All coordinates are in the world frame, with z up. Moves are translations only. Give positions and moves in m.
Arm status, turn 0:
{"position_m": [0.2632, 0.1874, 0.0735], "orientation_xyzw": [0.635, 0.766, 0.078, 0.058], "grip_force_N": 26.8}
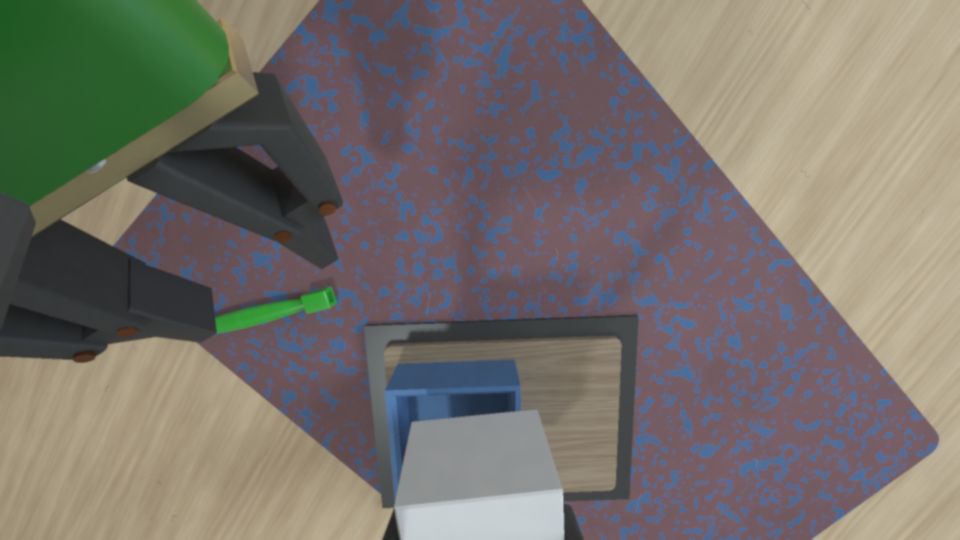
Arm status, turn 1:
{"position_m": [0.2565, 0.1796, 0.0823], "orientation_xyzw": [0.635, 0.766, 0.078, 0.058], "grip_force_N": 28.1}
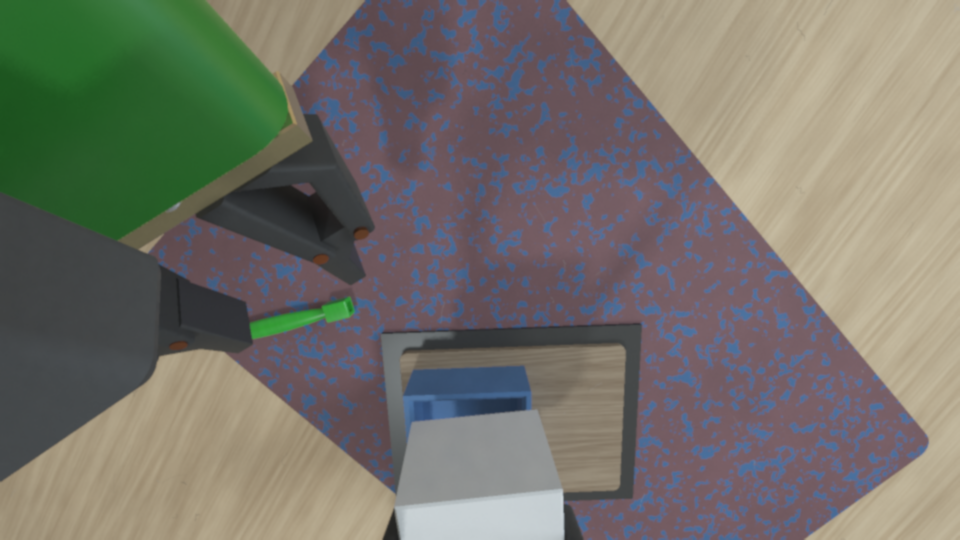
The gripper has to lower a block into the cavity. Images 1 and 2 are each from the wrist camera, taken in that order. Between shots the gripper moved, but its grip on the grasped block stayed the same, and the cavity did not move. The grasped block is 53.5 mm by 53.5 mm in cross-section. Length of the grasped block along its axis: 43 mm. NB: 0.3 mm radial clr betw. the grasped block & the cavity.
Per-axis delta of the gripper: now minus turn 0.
[-0.0067, -0.0078, 0.0088]
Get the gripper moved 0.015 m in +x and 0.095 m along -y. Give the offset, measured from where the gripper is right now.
[0.0150, -0.0950, 0.0000]
